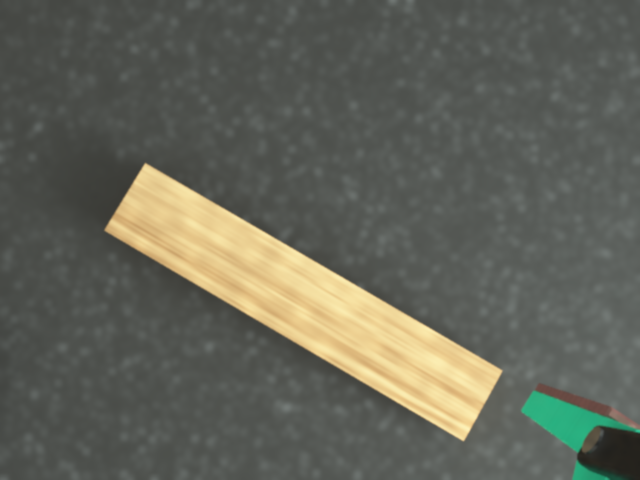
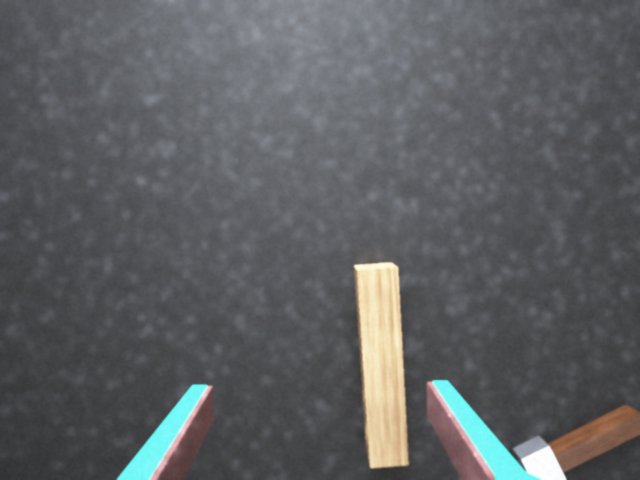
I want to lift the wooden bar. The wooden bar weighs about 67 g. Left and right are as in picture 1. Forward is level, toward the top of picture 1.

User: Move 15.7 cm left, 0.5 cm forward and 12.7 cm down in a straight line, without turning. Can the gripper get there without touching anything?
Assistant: Yes
